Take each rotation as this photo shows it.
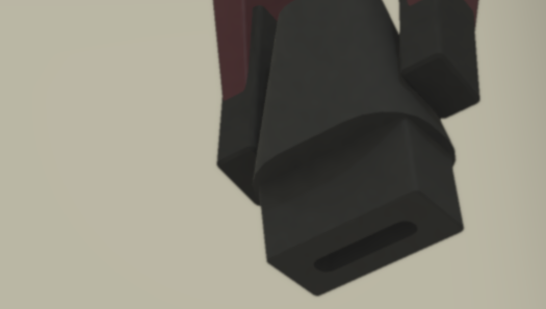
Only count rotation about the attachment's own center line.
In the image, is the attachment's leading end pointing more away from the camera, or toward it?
Toward
